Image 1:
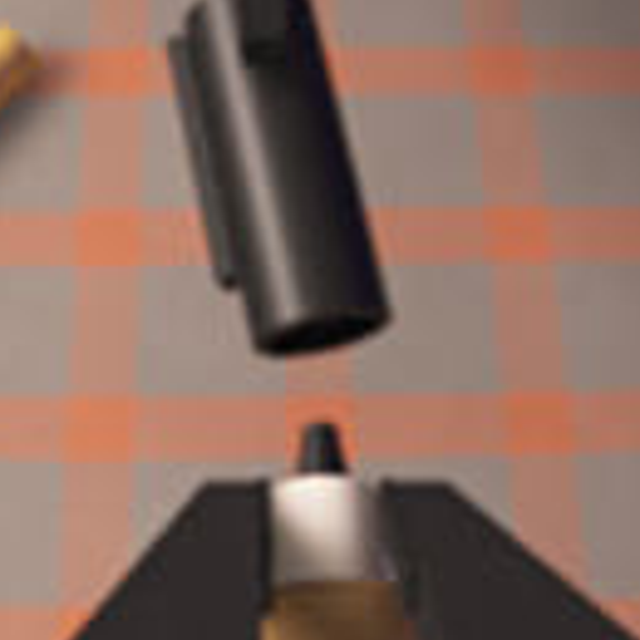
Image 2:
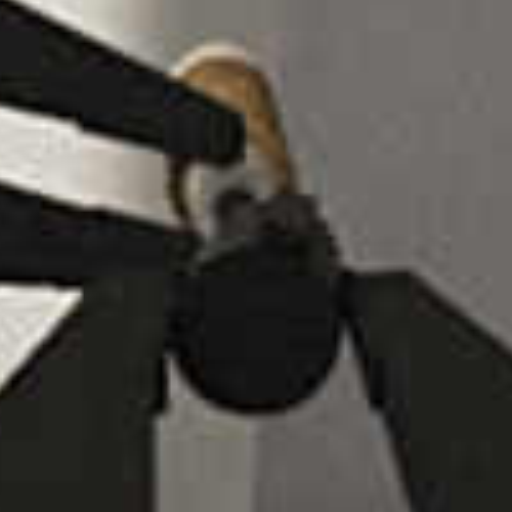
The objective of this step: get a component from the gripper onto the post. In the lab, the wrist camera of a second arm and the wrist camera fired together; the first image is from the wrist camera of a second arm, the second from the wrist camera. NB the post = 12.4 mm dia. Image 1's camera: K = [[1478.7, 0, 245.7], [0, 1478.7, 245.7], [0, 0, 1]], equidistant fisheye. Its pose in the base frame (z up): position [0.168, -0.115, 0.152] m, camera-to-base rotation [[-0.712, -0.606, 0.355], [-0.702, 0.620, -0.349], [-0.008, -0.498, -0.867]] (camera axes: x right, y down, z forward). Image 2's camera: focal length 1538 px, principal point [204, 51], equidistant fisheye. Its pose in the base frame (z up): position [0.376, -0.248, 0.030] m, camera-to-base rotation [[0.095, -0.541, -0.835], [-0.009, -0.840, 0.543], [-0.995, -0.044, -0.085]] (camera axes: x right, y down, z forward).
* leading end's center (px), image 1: [323, 335]
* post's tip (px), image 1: [319, 426]
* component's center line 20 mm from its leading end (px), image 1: [285, 171]
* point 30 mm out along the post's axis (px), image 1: [304, 176]
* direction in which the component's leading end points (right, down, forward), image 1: [0.20, 0.92, -0.33]
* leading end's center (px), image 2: [273, 266]
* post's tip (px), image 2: [237, 225]
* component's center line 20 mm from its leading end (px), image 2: [265, 294]
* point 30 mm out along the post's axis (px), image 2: [248, 307]
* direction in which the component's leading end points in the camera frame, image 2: [0.09, -0.01, 1.00]
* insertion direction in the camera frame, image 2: [-0.02, -0.18, 0.98]
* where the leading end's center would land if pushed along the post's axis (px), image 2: [267, 236]
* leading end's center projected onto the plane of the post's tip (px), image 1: [329, 438]

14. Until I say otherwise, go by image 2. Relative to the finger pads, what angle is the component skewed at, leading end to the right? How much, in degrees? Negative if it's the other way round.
6

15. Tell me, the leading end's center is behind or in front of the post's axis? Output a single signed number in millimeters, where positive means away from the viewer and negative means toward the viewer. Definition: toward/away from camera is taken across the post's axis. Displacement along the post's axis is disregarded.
2.1

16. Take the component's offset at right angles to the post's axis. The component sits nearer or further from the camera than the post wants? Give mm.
Further, 2.1 mm.

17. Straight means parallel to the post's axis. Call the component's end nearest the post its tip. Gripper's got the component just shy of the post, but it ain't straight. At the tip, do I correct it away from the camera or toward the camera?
Toward

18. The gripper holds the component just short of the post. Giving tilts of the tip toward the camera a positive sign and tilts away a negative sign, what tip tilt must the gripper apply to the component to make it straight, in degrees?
+11°

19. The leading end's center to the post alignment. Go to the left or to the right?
left

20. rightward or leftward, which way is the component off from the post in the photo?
rightward
